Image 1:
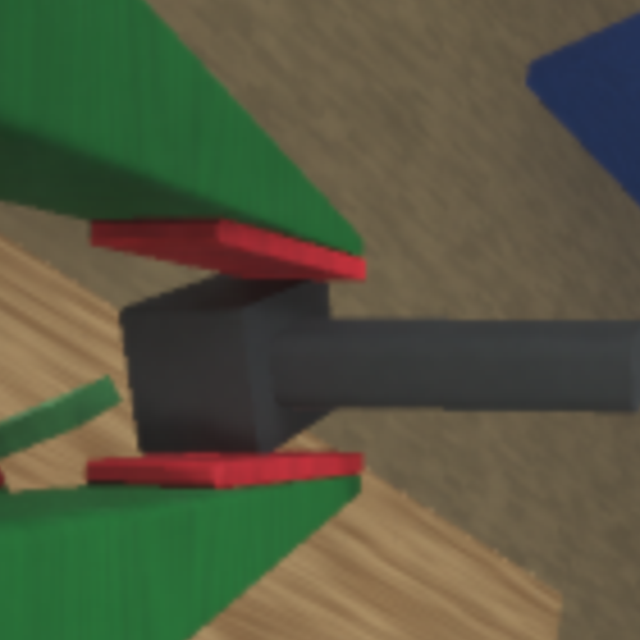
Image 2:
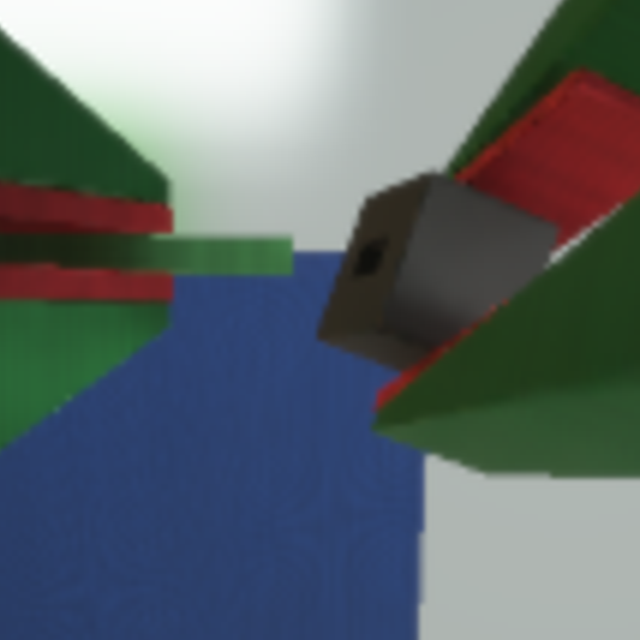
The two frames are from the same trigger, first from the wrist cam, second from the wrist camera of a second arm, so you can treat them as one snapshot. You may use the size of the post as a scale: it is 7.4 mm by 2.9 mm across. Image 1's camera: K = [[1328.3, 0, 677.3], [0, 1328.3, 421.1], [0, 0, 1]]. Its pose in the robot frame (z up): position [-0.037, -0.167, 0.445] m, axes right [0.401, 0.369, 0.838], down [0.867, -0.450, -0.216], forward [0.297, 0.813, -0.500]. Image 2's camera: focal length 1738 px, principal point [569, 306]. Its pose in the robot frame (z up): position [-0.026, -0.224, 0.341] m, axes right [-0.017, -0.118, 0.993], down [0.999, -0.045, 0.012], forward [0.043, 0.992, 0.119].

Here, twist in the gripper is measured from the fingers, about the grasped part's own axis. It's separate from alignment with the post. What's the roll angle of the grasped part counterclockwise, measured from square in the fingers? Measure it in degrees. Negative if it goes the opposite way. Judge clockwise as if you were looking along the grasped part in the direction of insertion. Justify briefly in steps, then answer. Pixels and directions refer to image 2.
Across its leading end, its midline runs from [341, 335] to [397, 181]
Square in the fingers, that would run from [349, 331] to [389, 186]
So it's rolled about 16° counterclockwise
Answer: 16
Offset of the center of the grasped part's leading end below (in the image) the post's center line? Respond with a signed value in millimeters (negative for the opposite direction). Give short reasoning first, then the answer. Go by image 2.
Leading end at [369, 257], post at [282, 256]
Gap along the axis ≈ 8.1 mm
Pushed straight on, it lands at [273, 256]
Its miss has a component of 0.1 px up in the image
Scale that way ≈ 12.37 px/mm
Offset = 0.1 / 12.37 = 0.0 mm
Answer: 0.0
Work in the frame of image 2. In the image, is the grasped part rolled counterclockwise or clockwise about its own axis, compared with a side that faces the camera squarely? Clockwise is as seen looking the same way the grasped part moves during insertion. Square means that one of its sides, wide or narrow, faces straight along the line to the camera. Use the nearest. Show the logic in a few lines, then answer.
Across its leading end, its midline runs from [341, 335] to [397, 181]
Square to the camera, that would run from [337, 334] to [401, 180]
So it's rolled about 11° clockwise
Answer: clockwise
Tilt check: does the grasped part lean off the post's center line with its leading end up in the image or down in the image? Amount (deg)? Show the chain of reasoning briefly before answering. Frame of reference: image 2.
Leading end at [369, 257]
10 mm back along its center line: [475, 301]
If it were straight, that would be at [483, 258]
The difference has a component of 42.5 px down in the image
At about 11.69 px/mm, that's 42.5 / 11.69 = 3.6 mm
Its back end leans asin(3.6 / 10) = 21° that way, so its leading end points up in the image
Answer: up, 21°
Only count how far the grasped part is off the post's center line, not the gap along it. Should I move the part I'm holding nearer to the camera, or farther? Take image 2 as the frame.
I should move it nearer.
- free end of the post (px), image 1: [94, 400]
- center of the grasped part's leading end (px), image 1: [178, 360]
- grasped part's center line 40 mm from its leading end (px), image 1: [583, 364]
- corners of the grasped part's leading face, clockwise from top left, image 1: [115, 308], [216, 273], [232, 405], [137, 458]
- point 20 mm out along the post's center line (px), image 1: [265, 328]
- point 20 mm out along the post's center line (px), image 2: [517, 259]
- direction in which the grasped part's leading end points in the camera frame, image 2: [-0.86, -0.36, -0.35]
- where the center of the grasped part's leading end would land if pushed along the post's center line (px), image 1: [113, 388]
